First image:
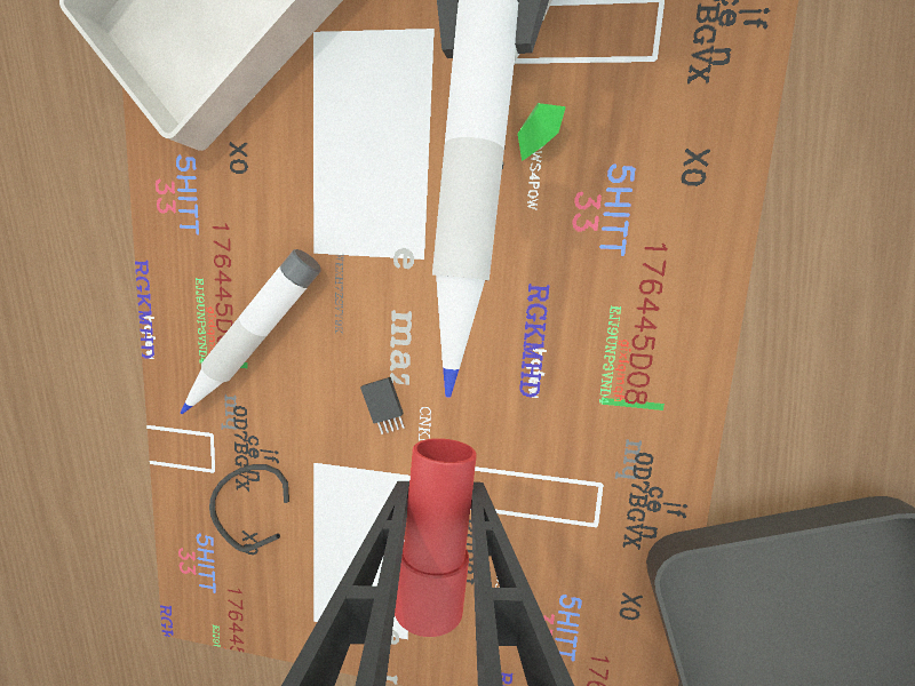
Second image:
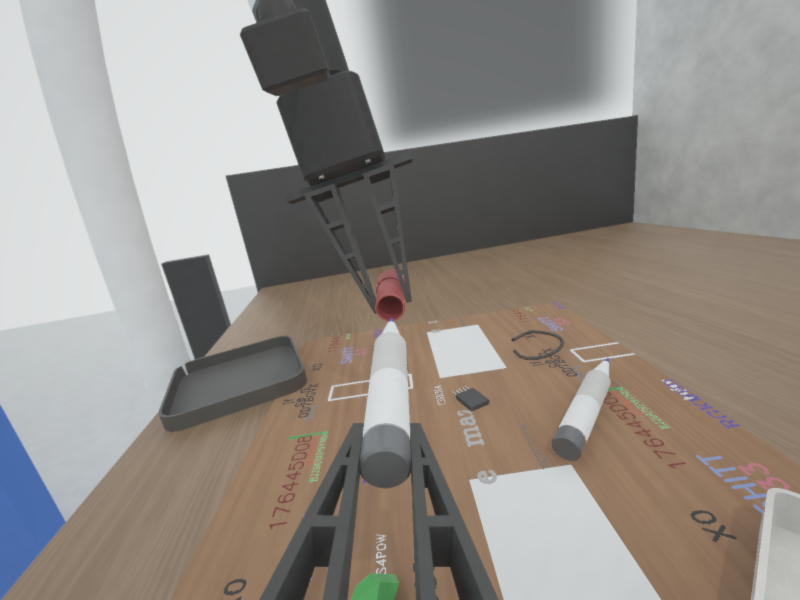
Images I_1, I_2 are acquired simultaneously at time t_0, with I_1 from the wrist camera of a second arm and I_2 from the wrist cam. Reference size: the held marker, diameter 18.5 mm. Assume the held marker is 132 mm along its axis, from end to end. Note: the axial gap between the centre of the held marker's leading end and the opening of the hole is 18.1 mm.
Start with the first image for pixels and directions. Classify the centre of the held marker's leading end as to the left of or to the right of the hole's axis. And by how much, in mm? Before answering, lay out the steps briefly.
Leading end at [448, 396], hole at [444, 449]
Gap along the axis ≈ 18.1 mm
Pushed straight in, it lands at [442, 447]
Its miss has a component of 2.3 px to the left
Scale that way ≈ 2.94 px/mm
Offset = 2.3 / 2.94 = 0.8 mm
Final answer: 0.8 mm left
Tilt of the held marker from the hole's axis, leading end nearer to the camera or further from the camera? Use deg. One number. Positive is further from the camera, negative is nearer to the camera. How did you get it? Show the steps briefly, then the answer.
If it were straight, the held marker would be seen about 75° from end-on
It's seen about 75° from end-on
Its back end leans 75 - 75 = 0°
Final answer: 0
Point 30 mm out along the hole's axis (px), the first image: [453, 362]
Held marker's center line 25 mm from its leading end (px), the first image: [455, 322]
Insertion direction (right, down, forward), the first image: [-0.10, 0.99, 0.13]
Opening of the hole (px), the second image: [390, 307]
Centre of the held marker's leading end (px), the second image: [391, 319]
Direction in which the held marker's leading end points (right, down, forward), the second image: [0.00, -0.34, 0.94]
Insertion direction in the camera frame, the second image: [-0.01, -0.35, 0.94]
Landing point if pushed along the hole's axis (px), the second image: [391, 309]
